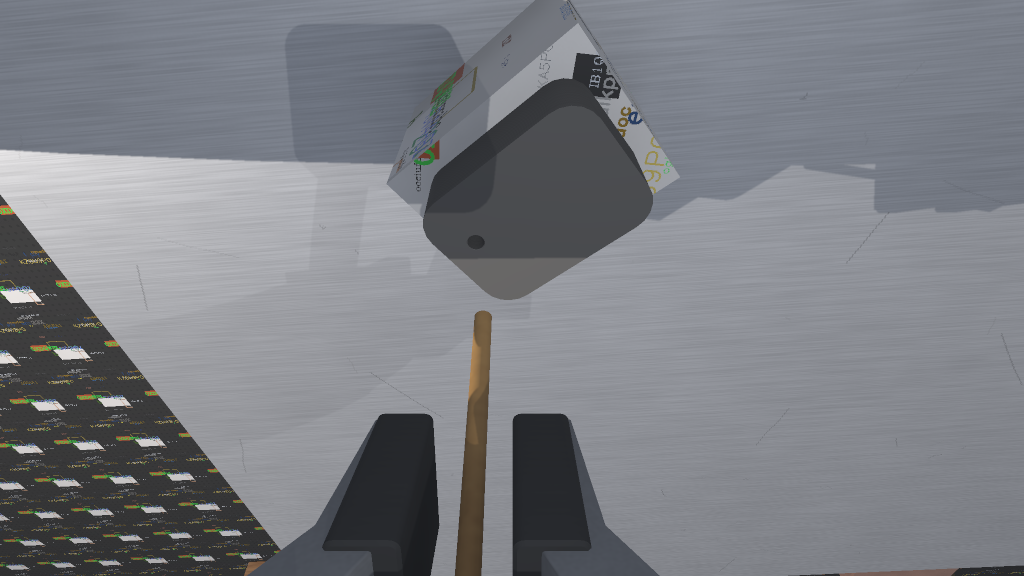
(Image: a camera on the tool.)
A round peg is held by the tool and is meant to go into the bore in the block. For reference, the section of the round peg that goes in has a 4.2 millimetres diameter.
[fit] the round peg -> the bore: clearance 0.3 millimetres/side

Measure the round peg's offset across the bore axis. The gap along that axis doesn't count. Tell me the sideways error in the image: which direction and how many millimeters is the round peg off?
Right, 3.1 mm
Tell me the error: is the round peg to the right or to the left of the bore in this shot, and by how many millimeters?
To the right, 3.1 millimeters
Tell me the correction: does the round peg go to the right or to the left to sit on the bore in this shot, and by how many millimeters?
To the left, 3.1 millimeters
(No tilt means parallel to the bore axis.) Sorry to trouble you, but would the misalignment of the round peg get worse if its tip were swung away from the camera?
No
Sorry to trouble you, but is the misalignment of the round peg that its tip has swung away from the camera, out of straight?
No
